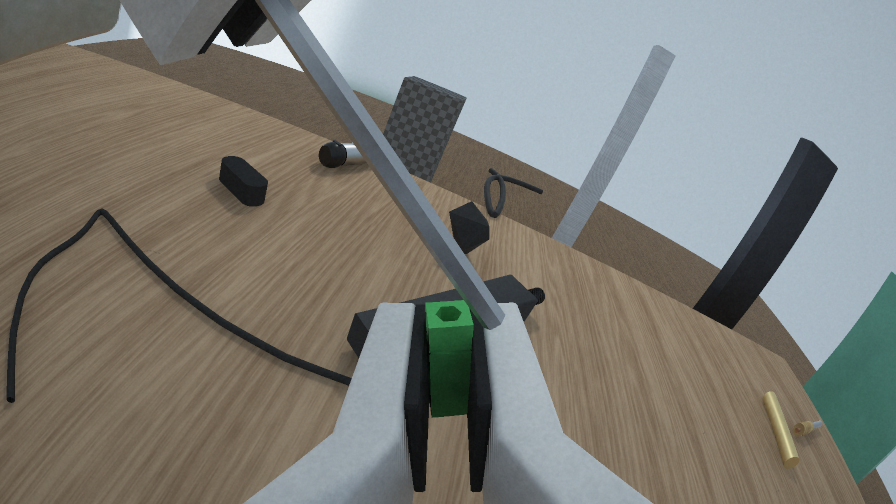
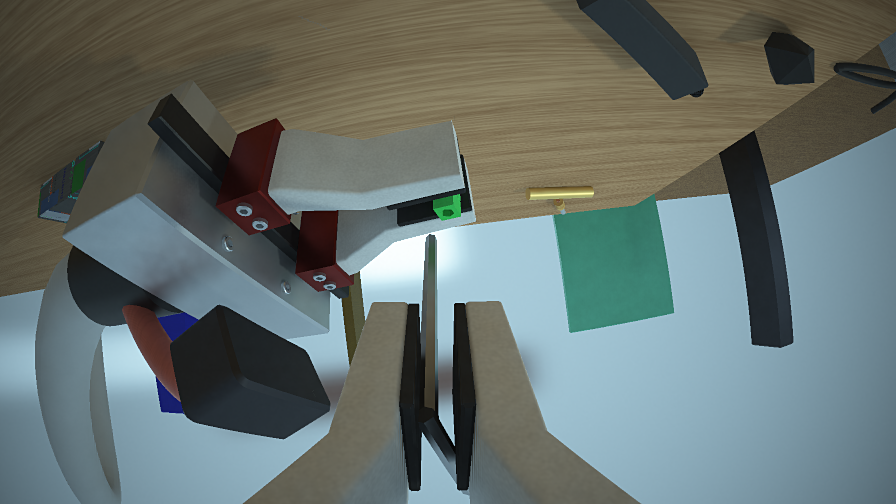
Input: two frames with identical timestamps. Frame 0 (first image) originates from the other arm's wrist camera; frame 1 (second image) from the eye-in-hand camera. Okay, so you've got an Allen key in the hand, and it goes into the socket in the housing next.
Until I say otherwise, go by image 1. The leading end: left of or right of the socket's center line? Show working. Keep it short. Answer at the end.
Leading end at [495, 322], socket at [448, 313]
Gap along the axis ≈ 4.2 mm
Pushed straight in, it lands at [492, 343]
Its miss has a component of 45.7 px right
Scale that way ≈ 6.61 px/mm
Offset = 45.7 / 6.61 = 6.9 mm
Final answer: Right
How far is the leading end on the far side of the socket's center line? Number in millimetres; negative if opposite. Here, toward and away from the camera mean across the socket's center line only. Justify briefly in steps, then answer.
Image 1: leading end at [495, 322], socket at [448, 313]
Image 2: leading end at [431, 238], socket at [447, 212]
Let g be the gap along the axis, d the offset away from image 1's camera, and s the offset to the right in image 1
s ≈ 6.9 mm
In image 1 it looks -1.2 mm out along the axis: 0.76 g + 0.64 d - 0.05 s = -1.2
In image 2 it looks -5.2 mm across the axis (right is positive): 0.99 d + 0.15 s = -5.2
Solving: g = 4.2 mm, d = -6.3 mm
Final answer: -6.3
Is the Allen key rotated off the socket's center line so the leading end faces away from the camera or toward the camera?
Toward
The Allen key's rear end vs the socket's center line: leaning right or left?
Left
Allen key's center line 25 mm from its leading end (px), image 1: [389, 170]
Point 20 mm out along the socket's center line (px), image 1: [450, 195]
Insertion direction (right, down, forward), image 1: [-0.01, 0.85, 0.52]
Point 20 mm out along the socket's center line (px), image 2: [448, 273]
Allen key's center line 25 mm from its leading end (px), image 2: [430, 280]
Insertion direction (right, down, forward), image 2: [-0.02, -0.88, 0.48]
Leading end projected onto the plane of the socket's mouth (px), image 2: [431, 227]
